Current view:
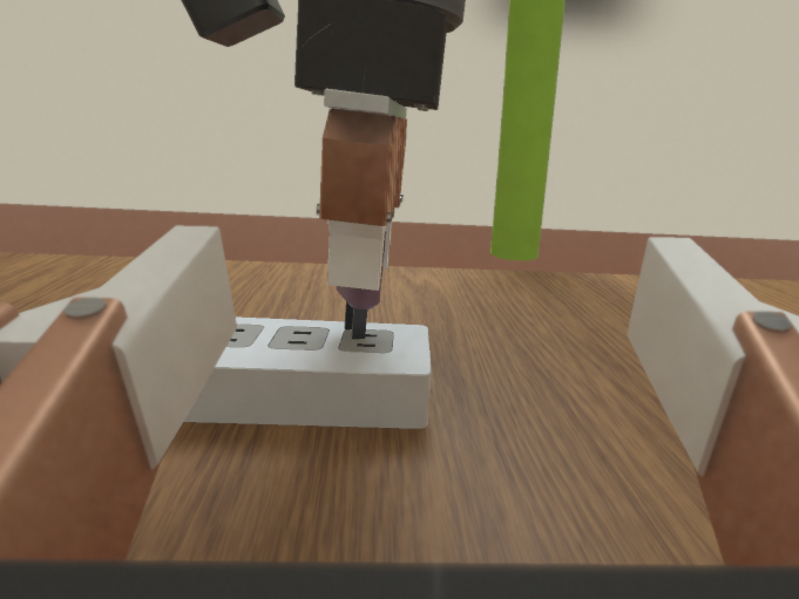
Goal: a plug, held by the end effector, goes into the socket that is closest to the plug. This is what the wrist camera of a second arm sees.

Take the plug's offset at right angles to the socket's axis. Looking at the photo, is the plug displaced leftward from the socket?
Yes
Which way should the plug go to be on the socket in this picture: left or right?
right
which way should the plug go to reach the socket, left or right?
right
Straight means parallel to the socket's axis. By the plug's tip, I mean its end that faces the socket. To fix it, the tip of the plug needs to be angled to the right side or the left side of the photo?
It needs to be angled to the right side.
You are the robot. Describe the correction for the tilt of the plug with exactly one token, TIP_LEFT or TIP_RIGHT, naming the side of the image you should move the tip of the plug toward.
TIP_RIGHT
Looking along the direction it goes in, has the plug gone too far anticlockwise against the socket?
Yes
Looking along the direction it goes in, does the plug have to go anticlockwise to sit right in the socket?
No
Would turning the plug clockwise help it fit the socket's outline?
Yes.
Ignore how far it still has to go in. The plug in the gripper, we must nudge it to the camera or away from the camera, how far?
To the camera, 7 mm.
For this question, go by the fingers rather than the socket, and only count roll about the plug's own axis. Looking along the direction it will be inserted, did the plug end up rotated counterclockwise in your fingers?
Yes
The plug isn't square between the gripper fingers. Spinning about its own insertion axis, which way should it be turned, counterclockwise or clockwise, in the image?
clockwise
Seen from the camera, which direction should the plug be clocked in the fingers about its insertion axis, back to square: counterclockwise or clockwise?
clockwise
